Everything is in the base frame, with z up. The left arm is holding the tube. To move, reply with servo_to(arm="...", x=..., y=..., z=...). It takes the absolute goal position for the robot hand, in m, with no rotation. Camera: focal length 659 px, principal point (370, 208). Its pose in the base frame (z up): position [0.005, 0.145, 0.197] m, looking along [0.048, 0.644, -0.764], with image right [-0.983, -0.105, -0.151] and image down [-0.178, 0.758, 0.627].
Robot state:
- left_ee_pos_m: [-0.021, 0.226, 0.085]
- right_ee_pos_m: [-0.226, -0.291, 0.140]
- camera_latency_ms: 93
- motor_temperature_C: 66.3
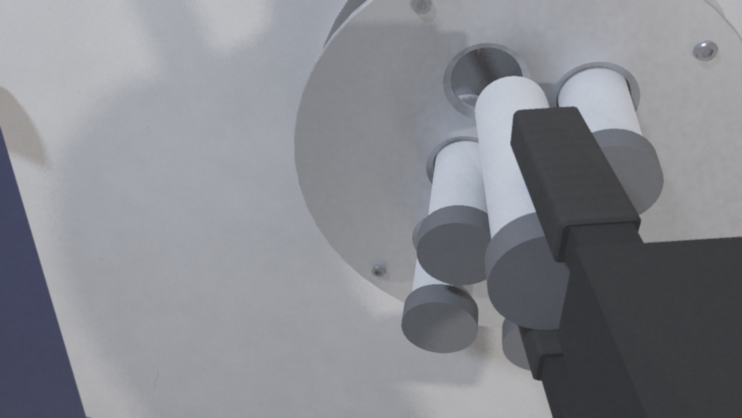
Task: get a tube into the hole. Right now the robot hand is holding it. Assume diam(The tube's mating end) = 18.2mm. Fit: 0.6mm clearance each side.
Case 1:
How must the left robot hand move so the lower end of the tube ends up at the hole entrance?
servo_to(arm="left", x=-0.015, y=0.227, z=0.073)
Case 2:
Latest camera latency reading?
93 ms
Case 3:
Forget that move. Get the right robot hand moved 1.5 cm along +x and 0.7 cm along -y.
servo_to(arm="right", x=-0.211, y=-0.298, z=0.140)
